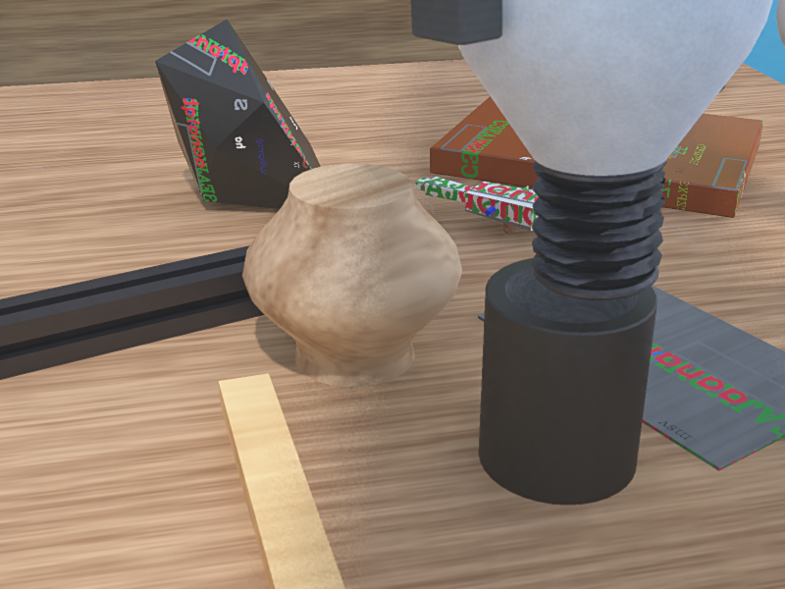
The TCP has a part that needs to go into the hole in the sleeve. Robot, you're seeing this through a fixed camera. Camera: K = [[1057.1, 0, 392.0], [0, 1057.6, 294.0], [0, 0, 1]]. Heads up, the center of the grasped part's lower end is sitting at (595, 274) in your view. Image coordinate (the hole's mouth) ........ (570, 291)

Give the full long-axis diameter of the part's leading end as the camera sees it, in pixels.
118 px
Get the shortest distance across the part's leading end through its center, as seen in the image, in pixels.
50 px
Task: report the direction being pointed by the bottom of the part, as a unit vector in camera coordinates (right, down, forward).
[0.06, 0.89, 0.44]
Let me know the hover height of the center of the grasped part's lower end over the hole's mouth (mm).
6 mm
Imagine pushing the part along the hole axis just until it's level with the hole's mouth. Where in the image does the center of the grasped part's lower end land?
(593, 298)
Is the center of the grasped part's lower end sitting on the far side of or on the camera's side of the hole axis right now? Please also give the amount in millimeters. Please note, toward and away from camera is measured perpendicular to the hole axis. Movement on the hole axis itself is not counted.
Camera's side, 2 mm
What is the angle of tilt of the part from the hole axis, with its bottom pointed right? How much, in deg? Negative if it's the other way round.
+3
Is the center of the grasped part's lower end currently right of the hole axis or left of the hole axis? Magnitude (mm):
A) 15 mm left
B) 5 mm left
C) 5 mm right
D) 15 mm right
C
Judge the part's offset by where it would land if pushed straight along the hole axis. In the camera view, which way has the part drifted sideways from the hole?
To the right
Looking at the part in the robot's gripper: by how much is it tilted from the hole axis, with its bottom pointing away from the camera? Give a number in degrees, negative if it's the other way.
-1
